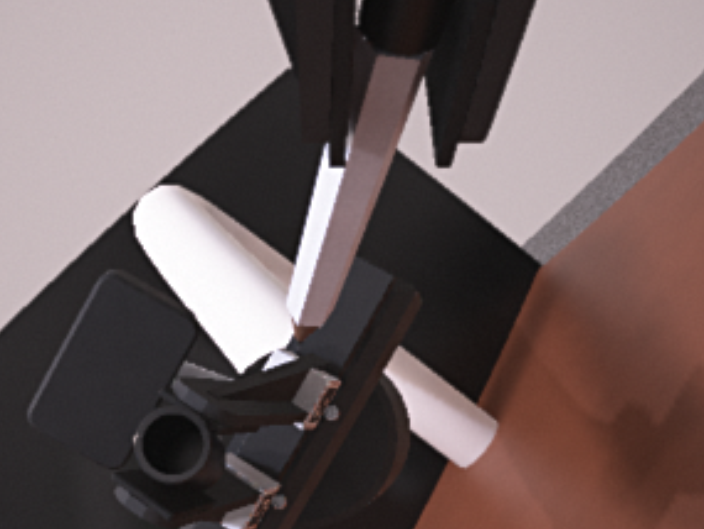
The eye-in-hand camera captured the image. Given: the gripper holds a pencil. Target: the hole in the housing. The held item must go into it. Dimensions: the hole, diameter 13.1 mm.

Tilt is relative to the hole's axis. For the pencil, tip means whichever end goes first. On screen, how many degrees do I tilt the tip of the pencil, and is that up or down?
6°, up
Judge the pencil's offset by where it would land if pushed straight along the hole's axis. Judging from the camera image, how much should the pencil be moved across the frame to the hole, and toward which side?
26.2 mm toward the left
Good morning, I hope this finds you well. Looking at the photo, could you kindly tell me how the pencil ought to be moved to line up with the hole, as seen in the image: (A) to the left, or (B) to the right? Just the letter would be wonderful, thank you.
A
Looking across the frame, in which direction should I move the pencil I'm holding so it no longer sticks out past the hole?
To the left.
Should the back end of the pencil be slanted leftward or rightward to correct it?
It should be slanted leftward.
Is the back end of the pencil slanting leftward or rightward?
It slants rightward.
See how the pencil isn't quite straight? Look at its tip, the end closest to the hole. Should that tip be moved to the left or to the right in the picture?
Right
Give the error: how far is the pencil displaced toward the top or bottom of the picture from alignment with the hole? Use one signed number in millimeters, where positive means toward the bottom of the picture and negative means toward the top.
-21.6 mm
